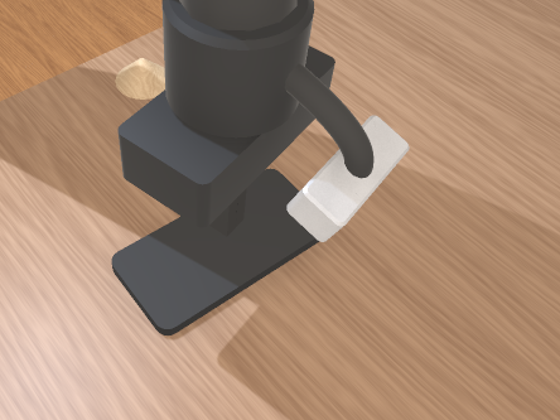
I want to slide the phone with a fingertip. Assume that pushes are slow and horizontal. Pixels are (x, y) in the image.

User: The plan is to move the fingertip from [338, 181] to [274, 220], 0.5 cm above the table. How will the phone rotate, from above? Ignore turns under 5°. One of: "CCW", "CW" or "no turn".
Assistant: no turn
